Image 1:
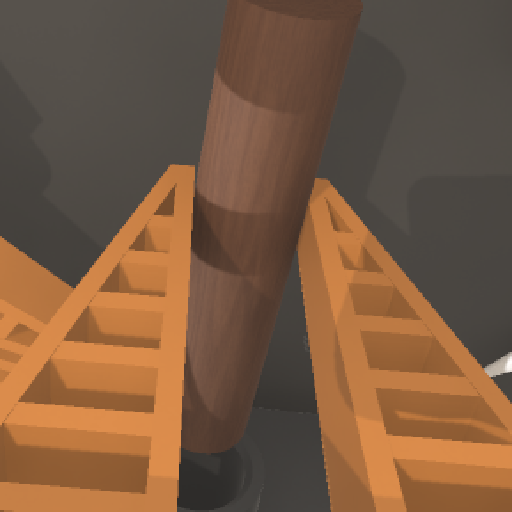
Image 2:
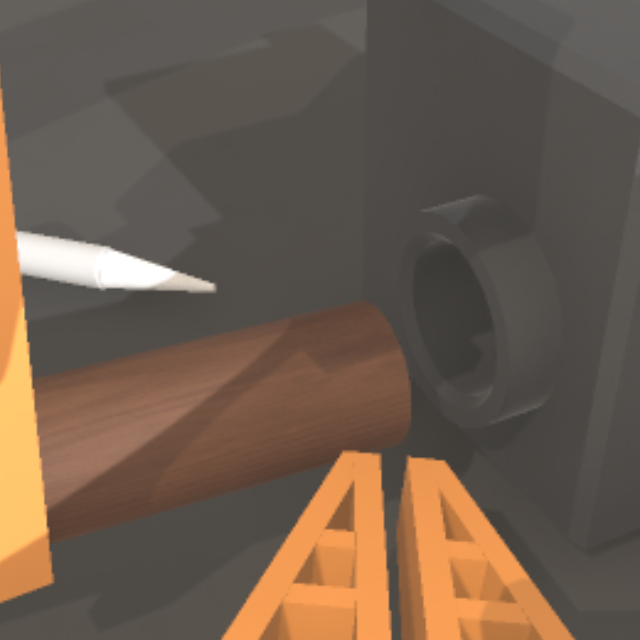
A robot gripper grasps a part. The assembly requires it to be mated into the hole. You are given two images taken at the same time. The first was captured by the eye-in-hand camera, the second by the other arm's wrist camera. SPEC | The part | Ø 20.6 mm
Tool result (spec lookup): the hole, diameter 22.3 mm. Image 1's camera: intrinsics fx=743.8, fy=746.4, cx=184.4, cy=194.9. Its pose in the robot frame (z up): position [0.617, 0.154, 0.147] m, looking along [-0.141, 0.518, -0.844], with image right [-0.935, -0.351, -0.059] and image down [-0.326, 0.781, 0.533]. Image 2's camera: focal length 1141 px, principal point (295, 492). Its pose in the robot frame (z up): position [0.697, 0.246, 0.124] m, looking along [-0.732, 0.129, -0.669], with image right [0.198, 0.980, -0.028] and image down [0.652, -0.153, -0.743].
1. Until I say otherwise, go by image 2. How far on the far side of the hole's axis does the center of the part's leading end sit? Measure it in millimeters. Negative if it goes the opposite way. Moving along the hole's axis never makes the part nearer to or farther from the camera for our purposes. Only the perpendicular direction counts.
2.6

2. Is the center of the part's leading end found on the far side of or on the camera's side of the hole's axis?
far side

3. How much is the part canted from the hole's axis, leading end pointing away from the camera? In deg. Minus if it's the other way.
-0.4
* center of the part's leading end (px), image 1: (202, 415)
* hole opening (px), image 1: (198, 463)
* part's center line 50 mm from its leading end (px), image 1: (240, 244)
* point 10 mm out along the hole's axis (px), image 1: (202, 435)
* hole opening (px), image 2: (444, 322)
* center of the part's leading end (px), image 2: (375, 374)
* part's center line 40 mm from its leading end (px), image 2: (95, 447)
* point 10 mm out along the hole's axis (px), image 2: (382, 342)
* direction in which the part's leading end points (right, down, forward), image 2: [0.91, -0.27, 0.31]
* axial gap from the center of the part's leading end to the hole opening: 11.2 mm
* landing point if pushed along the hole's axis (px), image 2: (444, 351)
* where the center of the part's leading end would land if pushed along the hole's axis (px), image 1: (197, 447)
